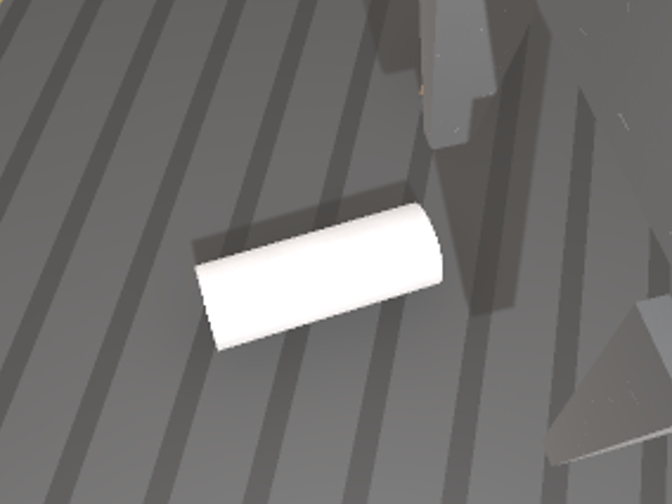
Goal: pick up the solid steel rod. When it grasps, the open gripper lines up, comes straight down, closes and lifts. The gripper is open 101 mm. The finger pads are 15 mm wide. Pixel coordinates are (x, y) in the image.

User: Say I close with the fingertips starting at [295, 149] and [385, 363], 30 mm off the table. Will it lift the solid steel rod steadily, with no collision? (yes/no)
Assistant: no
